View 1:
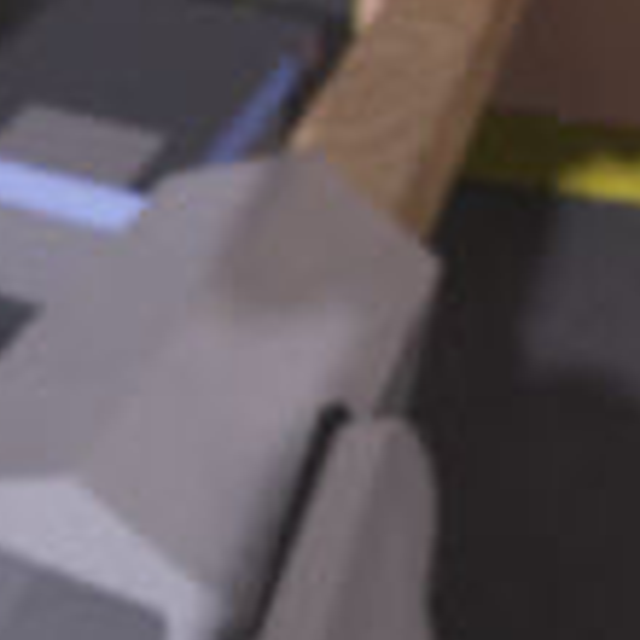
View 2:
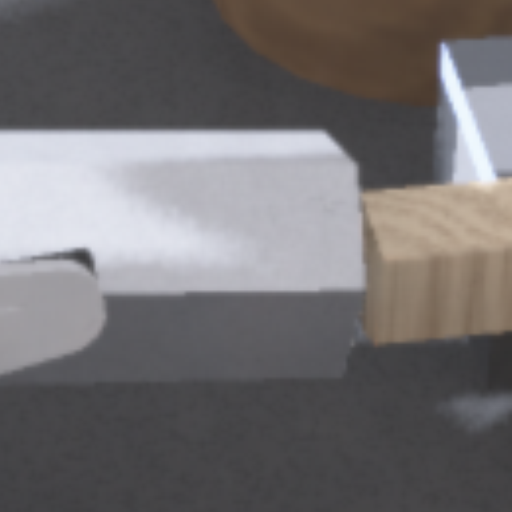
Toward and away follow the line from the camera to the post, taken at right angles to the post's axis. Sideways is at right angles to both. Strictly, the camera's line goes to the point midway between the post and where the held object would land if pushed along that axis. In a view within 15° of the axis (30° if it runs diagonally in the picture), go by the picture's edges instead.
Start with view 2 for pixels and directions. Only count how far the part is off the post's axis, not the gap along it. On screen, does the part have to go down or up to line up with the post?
Down

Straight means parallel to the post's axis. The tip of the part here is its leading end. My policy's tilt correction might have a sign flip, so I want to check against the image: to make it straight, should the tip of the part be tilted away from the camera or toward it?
The tip should be tilted toward the camera.

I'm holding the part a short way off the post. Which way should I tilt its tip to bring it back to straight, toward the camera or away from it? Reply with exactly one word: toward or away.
toward

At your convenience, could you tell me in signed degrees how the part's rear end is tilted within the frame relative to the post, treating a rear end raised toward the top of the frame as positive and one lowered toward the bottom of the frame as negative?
+5°

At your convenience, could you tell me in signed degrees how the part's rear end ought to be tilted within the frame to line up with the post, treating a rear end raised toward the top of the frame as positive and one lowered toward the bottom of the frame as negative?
-5°

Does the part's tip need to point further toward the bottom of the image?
No
